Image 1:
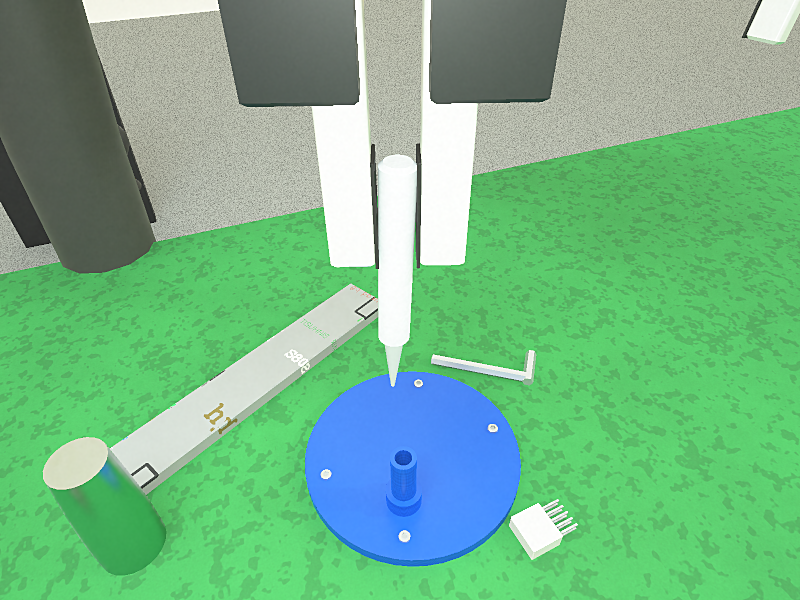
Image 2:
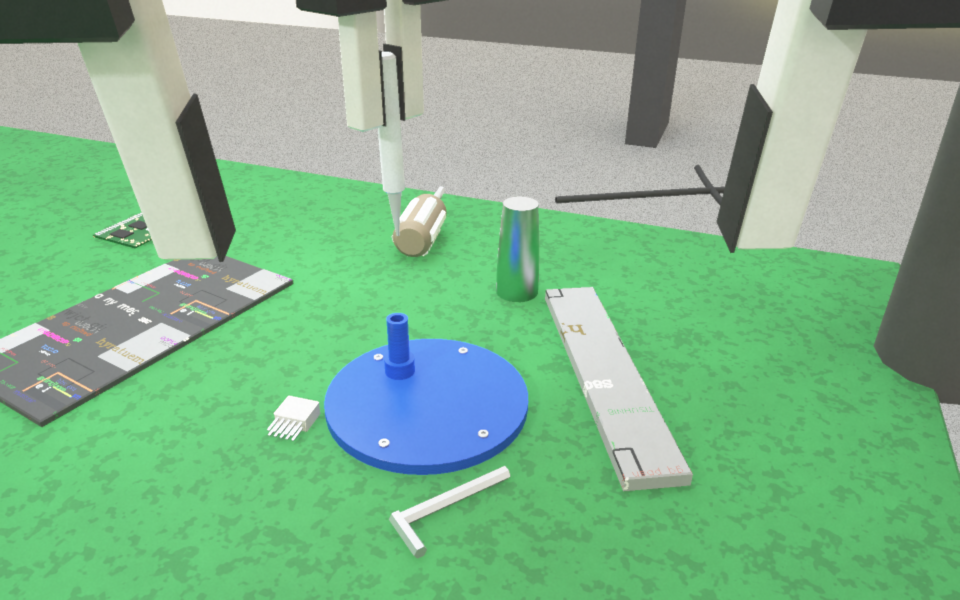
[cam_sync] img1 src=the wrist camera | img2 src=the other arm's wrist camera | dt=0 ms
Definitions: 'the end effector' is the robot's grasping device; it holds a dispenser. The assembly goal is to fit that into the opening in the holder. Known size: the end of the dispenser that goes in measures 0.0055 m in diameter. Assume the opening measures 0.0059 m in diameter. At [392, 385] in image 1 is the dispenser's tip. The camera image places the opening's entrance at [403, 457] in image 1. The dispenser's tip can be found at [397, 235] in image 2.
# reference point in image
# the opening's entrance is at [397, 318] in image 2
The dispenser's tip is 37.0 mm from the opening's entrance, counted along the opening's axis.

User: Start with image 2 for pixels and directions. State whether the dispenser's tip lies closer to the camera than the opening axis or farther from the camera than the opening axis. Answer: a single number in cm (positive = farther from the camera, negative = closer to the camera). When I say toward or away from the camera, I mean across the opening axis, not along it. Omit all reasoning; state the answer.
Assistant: 0.19

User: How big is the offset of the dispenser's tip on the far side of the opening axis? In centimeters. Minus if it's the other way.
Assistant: 0.19

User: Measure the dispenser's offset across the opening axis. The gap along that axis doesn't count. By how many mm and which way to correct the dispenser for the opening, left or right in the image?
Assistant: 2.0 mm left

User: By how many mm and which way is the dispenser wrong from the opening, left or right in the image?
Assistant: 2.0 mm right

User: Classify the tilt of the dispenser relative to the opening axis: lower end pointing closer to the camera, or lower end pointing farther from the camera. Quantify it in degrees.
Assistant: 1° farther
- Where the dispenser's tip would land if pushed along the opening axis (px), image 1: [395, 458]
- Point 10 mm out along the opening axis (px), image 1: [403, 440]
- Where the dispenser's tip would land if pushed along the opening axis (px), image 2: [401, 315]
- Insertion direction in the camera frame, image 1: [0.01, 0.76, 0.65]
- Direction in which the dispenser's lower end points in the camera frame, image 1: [-0.02, 0.76, 0.65]
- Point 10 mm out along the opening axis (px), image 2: [396, 297]

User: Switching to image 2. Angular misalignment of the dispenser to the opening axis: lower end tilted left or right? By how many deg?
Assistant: 2° right

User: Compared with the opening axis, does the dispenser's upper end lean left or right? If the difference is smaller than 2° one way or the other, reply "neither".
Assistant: neither
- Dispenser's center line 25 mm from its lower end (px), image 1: [394, 321]
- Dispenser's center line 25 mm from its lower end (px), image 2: [393, 175]
